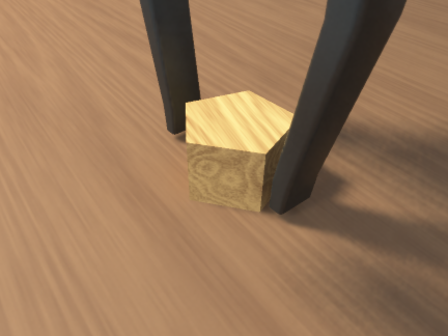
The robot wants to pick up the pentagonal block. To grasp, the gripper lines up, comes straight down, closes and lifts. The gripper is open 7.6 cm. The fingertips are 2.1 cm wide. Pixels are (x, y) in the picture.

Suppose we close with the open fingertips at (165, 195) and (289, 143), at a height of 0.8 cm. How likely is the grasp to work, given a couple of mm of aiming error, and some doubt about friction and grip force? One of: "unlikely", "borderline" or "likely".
likely
